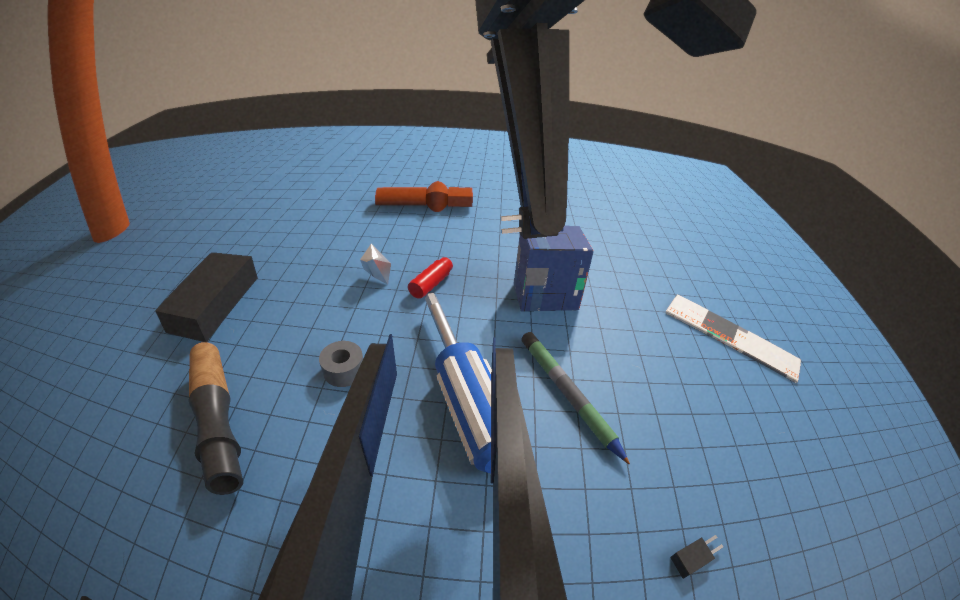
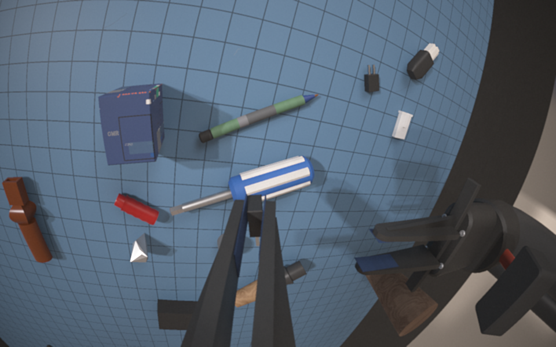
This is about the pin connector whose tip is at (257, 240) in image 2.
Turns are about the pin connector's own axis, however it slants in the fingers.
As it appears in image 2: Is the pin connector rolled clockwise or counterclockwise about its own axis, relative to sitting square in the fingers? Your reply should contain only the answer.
Counterclockwise

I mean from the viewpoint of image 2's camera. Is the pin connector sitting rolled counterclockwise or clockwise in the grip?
Counterclockwise

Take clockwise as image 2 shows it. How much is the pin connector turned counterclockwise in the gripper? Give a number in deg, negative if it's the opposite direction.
7
